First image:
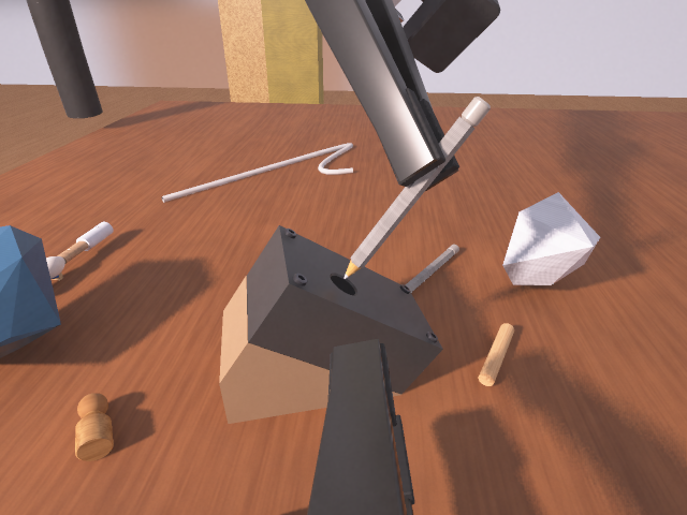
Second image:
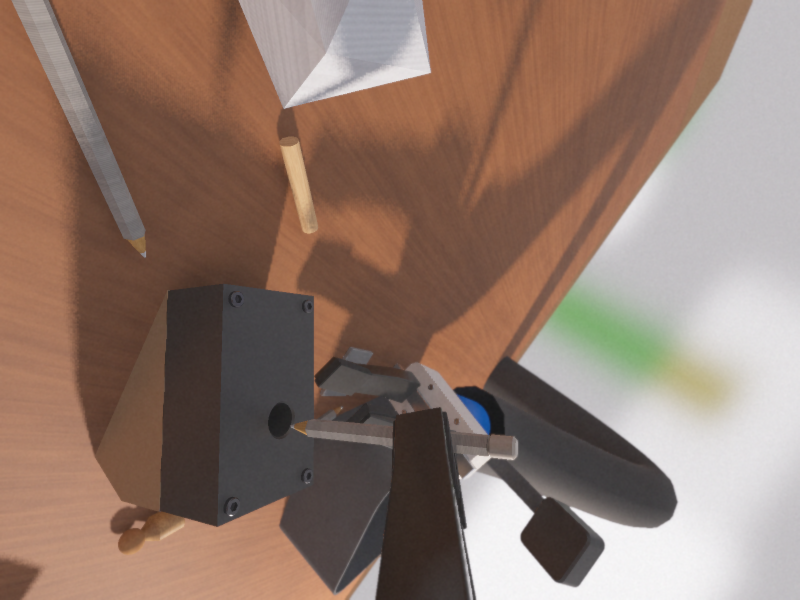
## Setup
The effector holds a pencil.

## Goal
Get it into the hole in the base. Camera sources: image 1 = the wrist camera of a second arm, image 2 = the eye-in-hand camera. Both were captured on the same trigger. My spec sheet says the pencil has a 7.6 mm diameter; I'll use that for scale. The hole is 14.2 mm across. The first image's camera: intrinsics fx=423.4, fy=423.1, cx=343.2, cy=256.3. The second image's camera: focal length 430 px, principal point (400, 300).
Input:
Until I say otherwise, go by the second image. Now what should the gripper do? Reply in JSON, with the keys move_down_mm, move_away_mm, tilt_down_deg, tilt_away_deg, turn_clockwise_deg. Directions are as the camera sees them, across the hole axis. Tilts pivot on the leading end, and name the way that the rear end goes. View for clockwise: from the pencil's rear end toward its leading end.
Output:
{"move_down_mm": -2.1, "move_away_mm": -2.2, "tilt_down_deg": 0, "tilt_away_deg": -5, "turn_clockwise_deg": 0}
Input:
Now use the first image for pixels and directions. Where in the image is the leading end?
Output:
(344, 278)
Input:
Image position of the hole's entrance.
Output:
(343, 284)
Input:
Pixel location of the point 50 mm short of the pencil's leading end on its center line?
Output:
(410, 194)
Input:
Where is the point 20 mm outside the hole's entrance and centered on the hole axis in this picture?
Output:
(368, 251)
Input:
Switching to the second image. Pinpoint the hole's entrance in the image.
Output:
(281, 419)
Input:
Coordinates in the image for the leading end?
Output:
(290, 425)
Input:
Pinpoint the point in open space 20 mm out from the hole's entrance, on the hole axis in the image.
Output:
(318, 423)
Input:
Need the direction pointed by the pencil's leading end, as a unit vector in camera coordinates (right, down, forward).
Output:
[-0.91, 0.04, 0.41]
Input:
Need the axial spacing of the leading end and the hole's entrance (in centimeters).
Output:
0.4 cm
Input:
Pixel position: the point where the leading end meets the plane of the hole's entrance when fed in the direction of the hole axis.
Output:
(284, 425)
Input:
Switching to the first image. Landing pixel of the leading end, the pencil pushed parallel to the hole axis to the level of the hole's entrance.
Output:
(340, 284)
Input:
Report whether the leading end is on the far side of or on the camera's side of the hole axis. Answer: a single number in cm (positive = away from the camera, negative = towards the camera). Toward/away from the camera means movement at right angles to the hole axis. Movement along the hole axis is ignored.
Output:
-0.3
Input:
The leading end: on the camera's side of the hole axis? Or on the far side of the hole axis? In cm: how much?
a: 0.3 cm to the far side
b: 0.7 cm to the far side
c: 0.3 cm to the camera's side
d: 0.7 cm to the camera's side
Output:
c
